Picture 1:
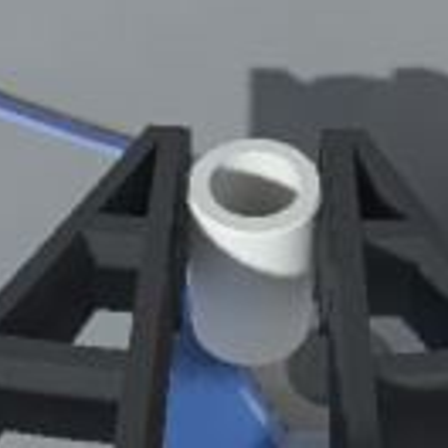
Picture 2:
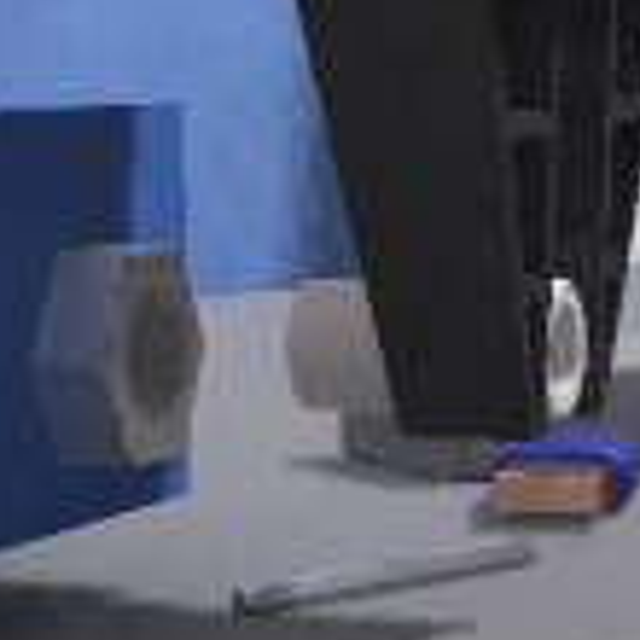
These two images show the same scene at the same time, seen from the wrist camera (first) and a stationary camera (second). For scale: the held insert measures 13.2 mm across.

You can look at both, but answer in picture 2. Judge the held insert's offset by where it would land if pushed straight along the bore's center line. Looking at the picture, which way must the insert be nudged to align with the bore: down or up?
Down
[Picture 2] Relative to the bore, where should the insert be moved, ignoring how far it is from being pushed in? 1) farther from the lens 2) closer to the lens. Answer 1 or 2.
2
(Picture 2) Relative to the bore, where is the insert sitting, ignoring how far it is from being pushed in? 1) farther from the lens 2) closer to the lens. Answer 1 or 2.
1
